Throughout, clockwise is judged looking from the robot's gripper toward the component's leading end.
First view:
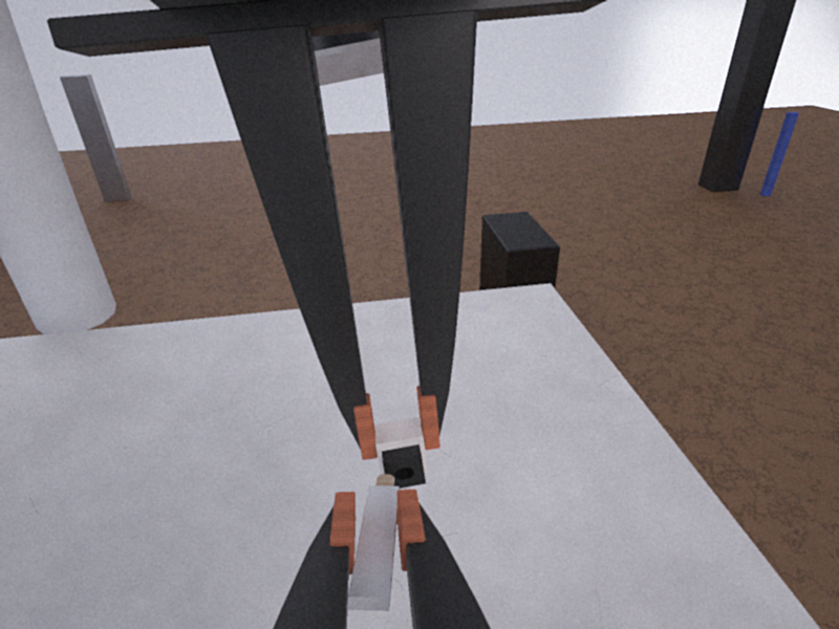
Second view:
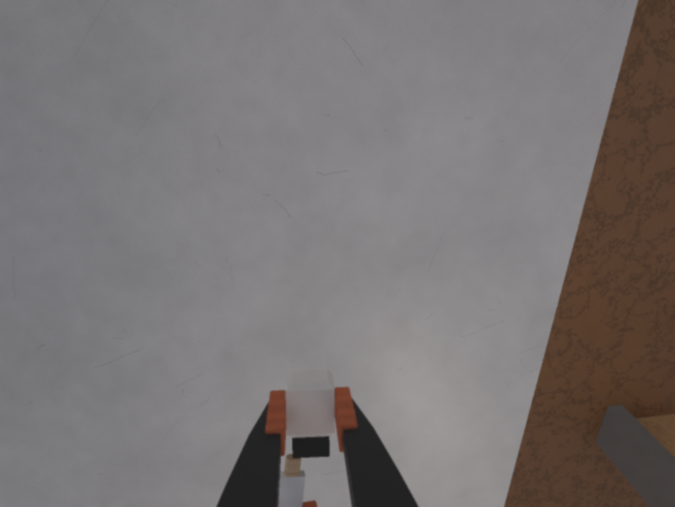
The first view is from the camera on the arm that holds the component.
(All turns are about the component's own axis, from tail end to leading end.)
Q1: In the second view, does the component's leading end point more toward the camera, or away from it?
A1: toward

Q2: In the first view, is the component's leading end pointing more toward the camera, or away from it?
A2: away
